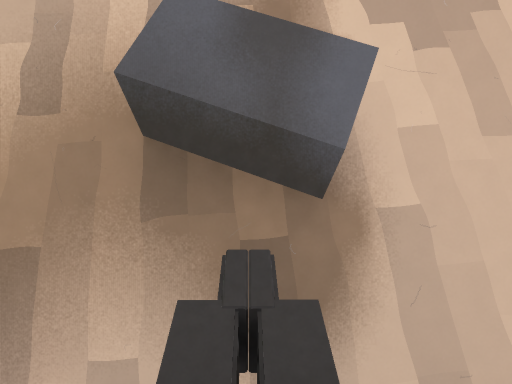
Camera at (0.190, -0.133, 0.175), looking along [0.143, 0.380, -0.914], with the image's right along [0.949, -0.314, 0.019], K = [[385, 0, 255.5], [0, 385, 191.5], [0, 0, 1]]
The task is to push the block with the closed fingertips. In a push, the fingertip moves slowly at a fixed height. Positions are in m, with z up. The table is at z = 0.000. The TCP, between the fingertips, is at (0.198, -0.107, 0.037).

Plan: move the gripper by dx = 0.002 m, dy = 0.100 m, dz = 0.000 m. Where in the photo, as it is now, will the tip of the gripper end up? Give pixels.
(184, 67)

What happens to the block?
It slides, and turns clockwise by about 30° (seen from above).
